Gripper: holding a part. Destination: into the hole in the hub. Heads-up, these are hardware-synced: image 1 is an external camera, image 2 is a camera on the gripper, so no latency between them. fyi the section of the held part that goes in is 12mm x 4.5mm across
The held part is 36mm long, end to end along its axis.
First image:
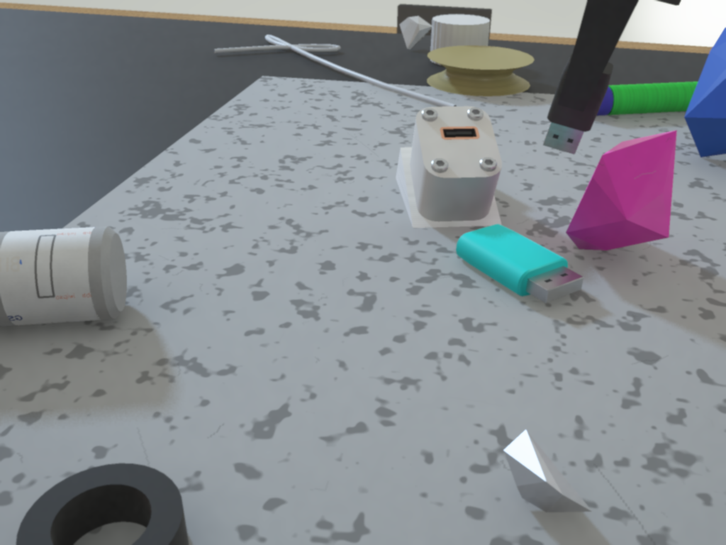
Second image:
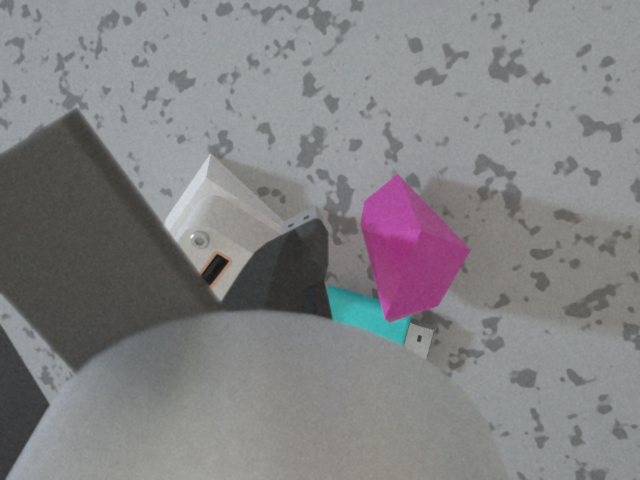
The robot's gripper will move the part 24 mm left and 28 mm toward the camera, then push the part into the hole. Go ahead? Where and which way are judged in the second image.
No. That move goes the wrong way. Turn the part 24.9° counterclockwise, as seen from its rear end. Move the part 24 mm left and 28 mm away from the camera. Then push it straight in.
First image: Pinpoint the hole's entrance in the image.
[459, 133]
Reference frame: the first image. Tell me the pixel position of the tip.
[559, 146]
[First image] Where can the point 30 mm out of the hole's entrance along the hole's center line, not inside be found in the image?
[473, 66]
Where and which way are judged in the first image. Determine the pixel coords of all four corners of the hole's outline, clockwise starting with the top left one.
[442, 128], [474, 128], [477, 137], [444, 137]
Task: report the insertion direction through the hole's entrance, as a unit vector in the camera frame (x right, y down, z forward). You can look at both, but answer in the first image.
[-0.04, 0.60, 0.80]
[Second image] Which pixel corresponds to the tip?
[302, 219]
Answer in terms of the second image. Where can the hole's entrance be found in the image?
[213, 269]
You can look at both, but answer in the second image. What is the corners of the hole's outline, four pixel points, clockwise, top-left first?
[217, 253], [229, 260], [210, 286], [197, 278]
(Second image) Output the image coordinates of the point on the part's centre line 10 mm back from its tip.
[301, 233]
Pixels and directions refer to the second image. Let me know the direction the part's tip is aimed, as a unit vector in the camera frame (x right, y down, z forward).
[0.02, -0.45, 0.89]
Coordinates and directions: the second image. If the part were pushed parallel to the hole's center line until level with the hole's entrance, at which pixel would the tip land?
[303, 214]
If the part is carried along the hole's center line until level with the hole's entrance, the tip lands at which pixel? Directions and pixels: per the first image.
[557, 153]
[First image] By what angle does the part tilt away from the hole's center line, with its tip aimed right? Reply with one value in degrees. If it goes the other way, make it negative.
-1.0
